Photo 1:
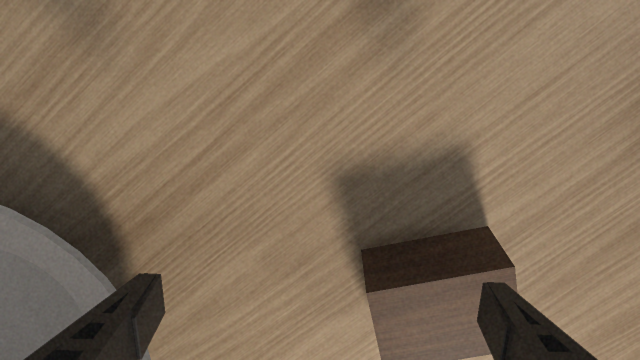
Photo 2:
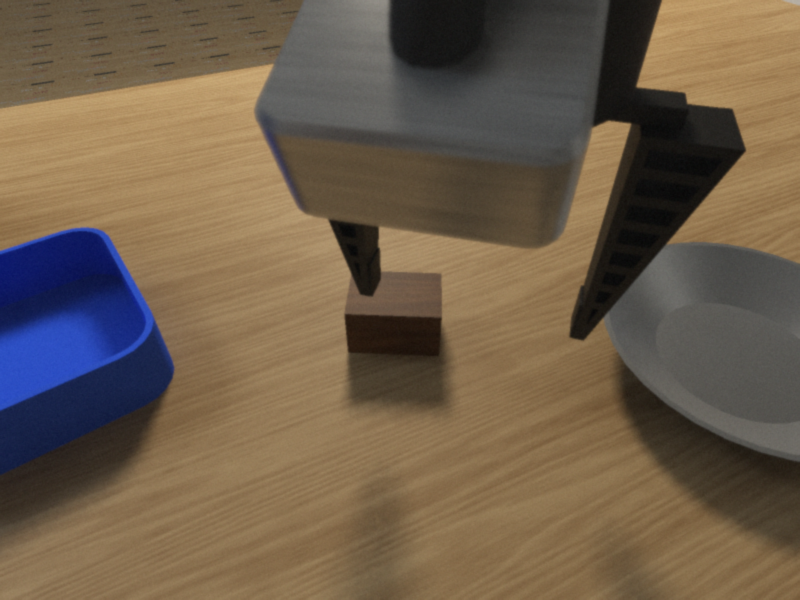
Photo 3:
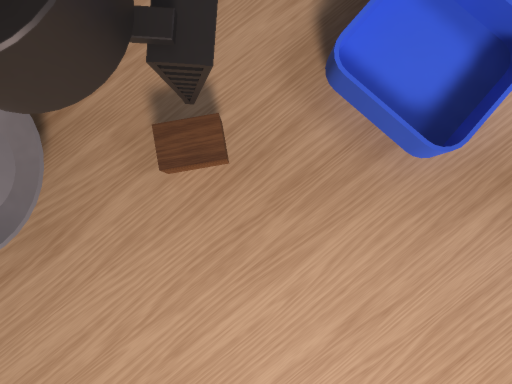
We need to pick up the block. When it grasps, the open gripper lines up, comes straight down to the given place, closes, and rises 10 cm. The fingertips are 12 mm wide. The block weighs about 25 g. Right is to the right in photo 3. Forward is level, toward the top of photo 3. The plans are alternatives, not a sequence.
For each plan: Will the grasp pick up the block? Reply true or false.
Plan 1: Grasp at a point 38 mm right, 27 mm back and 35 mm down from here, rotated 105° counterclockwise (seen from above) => true
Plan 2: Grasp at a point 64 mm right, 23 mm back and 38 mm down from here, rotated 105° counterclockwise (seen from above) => true
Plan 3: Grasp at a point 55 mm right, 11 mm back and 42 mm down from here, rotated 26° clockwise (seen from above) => false
